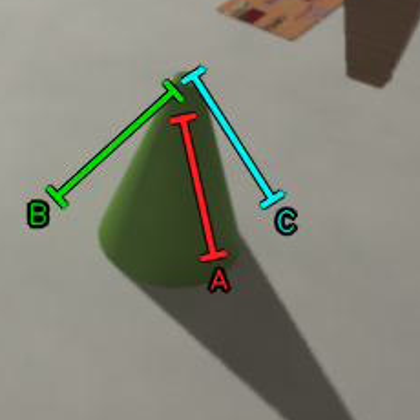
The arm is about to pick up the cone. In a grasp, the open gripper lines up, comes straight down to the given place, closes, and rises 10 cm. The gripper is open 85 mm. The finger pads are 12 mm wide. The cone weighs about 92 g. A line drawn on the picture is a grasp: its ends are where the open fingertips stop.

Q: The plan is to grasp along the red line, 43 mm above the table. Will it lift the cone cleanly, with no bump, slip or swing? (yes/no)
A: yes
